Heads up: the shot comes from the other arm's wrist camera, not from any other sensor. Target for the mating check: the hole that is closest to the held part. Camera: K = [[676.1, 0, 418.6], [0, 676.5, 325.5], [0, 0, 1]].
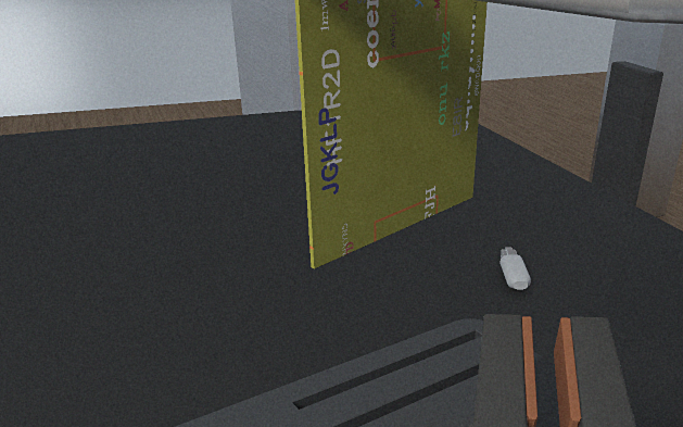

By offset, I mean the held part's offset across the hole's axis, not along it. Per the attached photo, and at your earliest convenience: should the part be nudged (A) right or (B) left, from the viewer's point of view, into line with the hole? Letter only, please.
B

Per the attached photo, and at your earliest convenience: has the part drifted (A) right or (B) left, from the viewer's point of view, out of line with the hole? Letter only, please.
A

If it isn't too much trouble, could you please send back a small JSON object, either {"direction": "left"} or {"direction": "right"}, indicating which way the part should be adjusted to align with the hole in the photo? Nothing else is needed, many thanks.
{"direction": "left"}

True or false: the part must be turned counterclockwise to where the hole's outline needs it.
False

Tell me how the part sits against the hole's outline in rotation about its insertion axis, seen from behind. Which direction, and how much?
Counterclockwise, 14 degrees

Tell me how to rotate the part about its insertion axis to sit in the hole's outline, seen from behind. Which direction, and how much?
Clockwise, 14 degrees

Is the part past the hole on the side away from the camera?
Yes

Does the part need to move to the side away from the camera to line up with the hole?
No
